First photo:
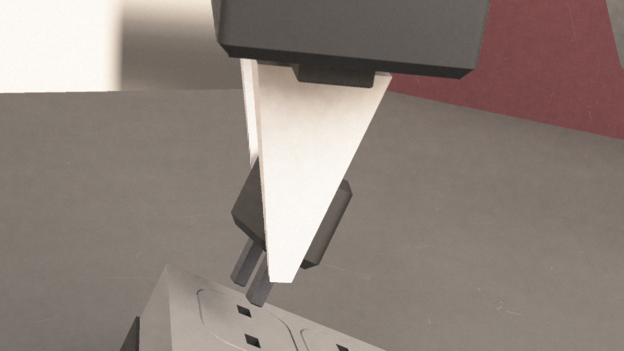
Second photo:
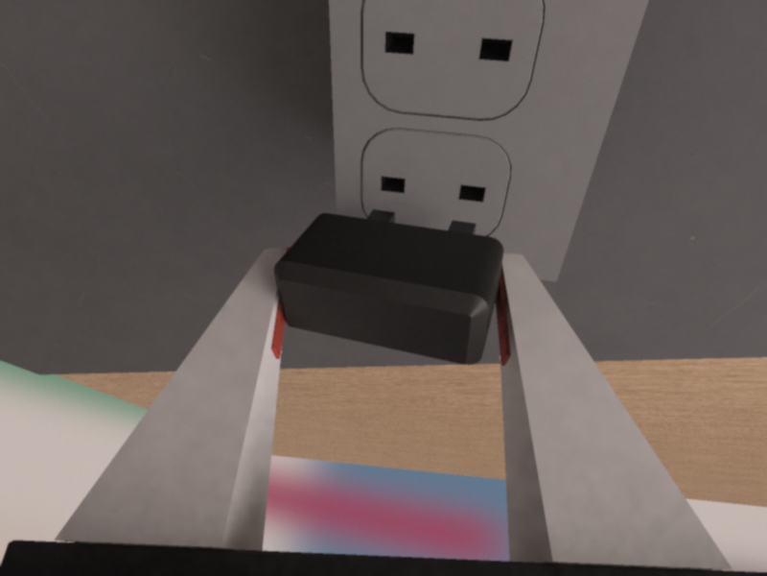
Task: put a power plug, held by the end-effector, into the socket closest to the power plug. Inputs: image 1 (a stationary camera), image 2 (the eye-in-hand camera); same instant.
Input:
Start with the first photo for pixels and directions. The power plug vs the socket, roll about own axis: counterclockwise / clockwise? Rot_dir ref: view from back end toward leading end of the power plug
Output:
Counterclockwise
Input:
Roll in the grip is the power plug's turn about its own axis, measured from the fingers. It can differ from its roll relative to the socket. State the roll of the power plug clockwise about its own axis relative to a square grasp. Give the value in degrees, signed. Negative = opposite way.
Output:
-1
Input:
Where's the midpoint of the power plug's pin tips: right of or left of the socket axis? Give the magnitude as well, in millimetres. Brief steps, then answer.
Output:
Leading end at (244, 292), socket at (248, 325)
Gap along the axis ≈ 8.9 mm
Pushed straight in, it lands at (231, 318)
Its miss has a component of 17.8 px left
Scale that way ≈ 3.33 px/mm
Offset = 17.8 / 3.33 = 5.3 mm
=> 5.3 mm left
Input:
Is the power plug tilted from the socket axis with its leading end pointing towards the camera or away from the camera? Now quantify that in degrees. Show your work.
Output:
If it were straight, the power plug would be seen about 73° from end-on
It's seen about 81° from end-on
Its back end leans 81 - 73 = 8° away from the camera, so its leading end points towards the camera
=> 8° towards
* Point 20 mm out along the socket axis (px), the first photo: (277, 267)
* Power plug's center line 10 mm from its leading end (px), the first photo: (259, 262)
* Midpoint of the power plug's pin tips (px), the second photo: (423, 221)
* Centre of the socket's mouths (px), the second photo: (432, 189)
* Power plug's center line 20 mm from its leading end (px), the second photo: (402, 261)
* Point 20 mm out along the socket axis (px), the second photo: (423, 227)
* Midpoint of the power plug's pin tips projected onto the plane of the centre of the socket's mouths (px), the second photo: (427, 205)
